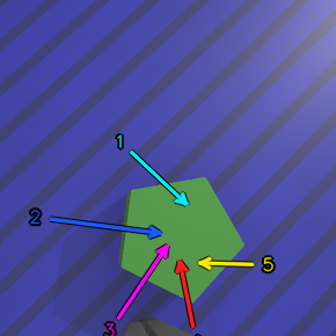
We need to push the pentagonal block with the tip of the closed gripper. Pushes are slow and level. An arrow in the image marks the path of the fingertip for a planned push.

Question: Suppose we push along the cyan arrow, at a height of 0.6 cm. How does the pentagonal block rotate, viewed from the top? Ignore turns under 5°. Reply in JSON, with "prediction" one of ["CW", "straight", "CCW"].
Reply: {"prediction": "CW"}
